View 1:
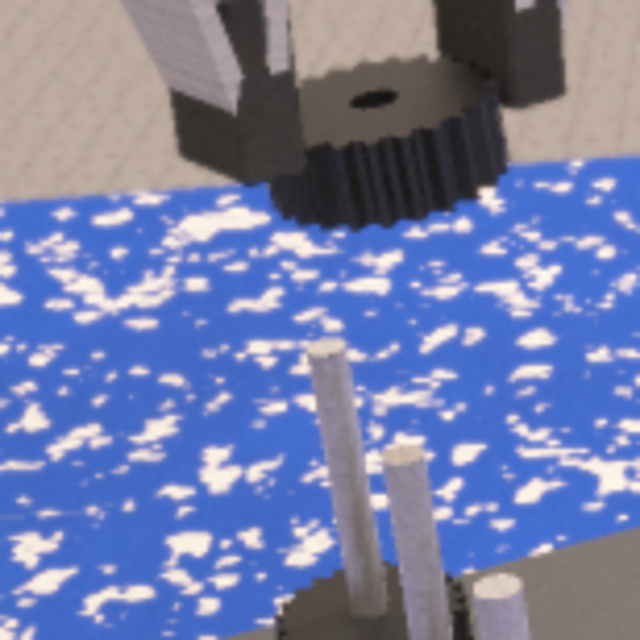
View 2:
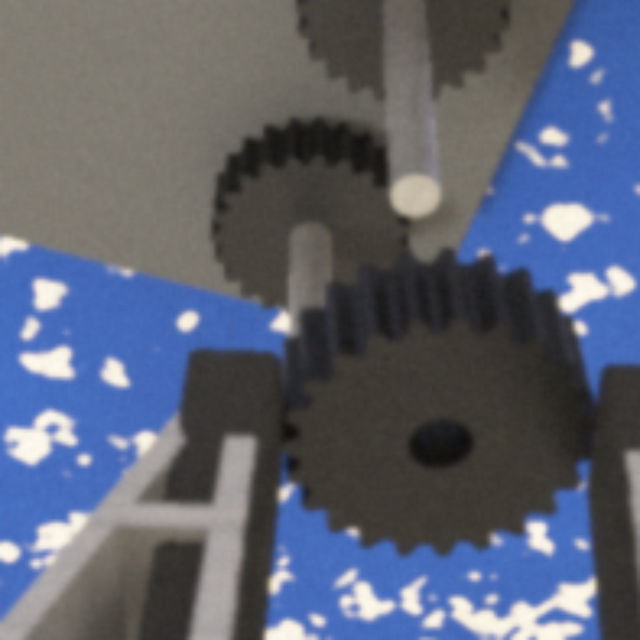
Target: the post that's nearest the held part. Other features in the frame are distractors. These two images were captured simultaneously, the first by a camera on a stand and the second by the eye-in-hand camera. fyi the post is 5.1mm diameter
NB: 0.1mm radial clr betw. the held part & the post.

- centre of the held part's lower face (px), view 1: (391, 181)
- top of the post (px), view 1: (403, 454)
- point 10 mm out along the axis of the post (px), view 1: (390, 375)
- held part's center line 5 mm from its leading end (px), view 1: (382, 137)
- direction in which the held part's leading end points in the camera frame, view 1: [0.13, 0.86, 0.49]
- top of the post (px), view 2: (415, 195)
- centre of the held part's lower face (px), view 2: (429, 369)
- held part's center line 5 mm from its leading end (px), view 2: (435, 408)
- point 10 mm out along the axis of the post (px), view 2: (419, 254)
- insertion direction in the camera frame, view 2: [-0.03, -0.57, 0.82]
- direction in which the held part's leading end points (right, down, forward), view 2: [-0.08, -0.57, 0.81]
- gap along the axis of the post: 35 mm
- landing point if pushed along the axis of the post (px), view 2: (415, 145)
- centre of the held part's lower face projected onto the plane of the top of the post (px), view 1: (435, 469)
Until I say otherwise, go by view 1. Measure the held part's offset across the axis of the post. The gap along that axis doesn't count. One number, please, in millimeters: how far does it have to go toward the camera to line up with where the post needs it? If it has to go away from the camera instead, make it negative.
-5 mm
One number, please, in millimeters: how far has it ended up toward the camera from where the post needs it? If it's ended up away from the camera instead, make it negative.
+5 mm
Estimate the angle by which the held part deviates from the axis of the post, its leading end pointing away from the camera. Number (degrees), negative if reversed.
2
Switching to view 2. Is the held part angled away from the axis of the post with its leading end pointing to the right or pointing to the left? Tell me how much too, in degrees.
3° left
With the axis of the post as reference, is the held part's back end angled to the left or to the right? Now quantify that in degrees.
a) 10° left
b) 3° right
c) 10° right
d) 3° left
b
